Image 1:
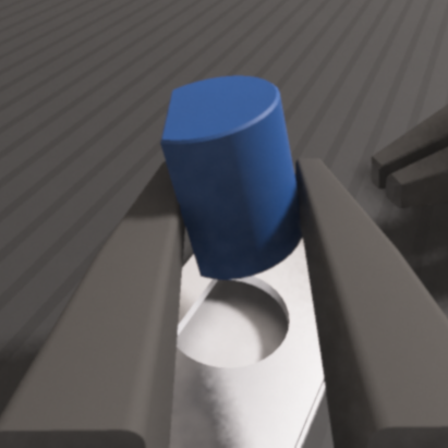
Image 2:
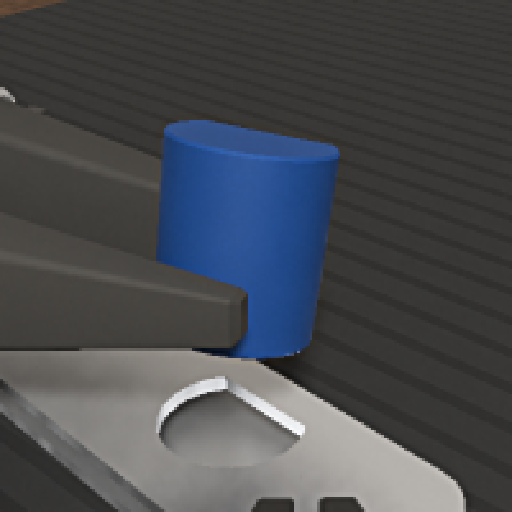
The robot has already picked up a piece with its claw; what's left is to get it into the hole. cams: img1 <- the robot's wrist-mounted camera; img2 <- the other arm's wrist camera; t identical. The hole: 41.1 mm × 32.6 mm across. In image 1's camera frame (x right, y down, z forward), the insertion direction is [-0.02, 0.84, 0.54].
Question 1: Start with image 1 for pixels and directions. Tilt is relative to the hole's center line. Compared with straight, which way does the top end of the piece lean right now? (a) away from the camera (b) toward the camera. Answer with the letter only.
a
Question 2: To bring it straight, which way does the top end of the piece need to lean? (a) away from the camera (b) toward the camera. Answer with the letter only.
b
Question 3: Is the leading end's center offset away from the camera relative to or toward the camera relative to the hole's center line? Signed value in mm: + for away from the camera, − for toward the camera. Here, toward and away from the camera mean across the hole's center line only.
3.2
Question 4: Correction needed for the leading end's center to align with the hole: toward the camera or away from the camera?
Toward
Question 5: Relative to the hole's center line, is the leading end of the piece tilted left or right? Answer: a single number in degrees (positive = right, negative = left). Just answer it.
14
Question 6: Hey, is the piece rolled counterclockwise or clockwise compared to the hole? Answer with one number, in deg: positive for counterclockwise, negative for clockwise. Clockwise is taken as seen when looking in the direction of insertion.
27
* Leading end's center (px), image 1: (239, 237)
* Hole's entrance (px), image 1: (227, 314)
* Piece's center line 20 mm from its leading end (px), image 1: (225, 182)
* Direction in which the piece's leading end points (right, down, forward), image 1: [0.21, 0.86, 0.47]
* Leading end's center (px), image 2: (232, 328)
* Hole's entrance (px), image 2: (231, 419)
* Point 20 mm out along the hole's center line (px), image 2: (227, 357)
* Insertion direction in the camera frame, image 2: [0.02, 0.74, 0.67]
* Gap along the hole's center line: 30.9 mm
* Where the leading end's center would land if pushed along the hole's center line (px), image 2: (238, 427)
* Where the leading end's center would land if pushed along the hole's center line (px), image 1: (235, 307)
